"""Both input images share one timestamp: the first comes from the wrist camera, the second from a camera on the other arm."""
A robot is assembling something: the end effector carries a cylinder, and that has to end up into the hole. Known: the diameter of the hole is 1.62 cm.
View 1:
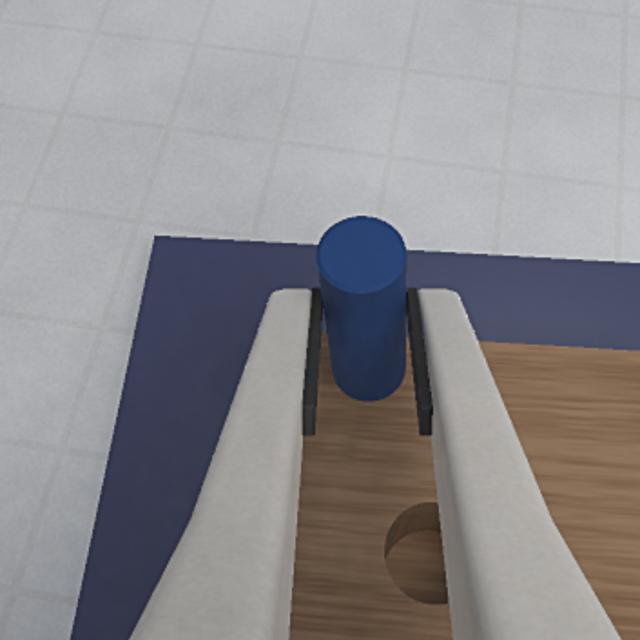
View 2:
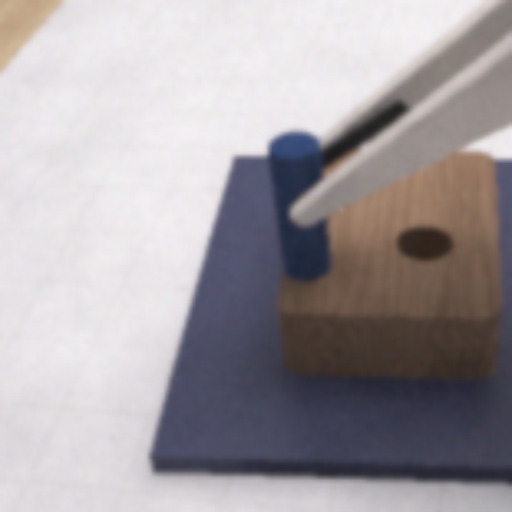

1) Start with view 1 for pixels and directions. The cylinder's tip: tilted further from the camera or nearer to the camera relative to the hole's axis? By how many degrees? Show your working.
Tip at (369, 368)
30 mm back along its center line: (363, 286)
If it were straight, that would be at (369, 290)
The difference has a component of 3.9 px further from the camera
At about 5.8 px/mm, that's 3.9 / 5.8 = 0.7 mm
Its top leans asin(0.7 / 30) = 1° that way, so its tip points nearer to the camera
Final answer: Nearer, 1°

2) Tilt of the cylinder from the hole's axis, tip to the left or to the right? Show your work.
Tip at (369, 368)
30 mm back along its center line: (363, 286)
If it were straight, that would be at (369, 290)
The difference has a component of 6.4 px to the left
At about 6.51 px/mm, that's 6.4 / 6.51 = 1.0 mm
Its top leans asin(1.0 / 30) = 2° that way, so its tip points to the right
Final answer: Right

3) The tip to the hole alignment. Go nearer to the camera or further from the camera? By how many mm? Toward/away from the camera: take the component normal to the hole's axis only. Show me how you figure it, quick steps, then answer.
View 1: tip at (369, 368), hole at (434, 552)
View 2: tip at (308, 267), hole at (424, 243)
Let g be the gap along the axis, d the offset away from view 1's camera, and s the offset to the right in view 1
s ≈ -13.7 mm
In view 1 it looks 27.0 mm out along the axis: 0.24 g + 0.96 d + 0.17 s = 27.0
In view 2 it looks -6.9 mm out along the axis: 0.8 g + 0.03 d + 0.6 s = -6.9
Solving: g = 0.5 mm, d = 30.4 mm
Final answer: Nearer, 30.4 mm
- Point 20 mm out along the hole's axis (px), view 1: (442, 518)
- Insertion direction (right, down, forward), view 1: [0.01, 0.54, 0.84]
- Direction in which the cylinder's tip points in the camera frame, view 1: [0.04, 0.56, 0.83]
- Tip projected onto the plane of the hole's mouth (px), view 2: (308, 268)
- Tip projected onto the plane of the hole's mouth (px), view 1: (369, 369)

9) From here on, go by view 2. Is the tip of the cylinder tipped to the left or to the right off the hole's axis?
Right

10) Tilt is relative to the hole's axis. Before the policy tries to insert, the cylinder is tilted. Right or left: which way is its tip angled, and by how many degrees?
Right, 2 degrees

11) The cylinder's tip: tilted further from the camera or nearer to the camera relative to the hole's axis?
Further

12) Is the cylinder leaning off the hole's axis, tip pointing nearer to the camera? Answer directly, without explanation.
No
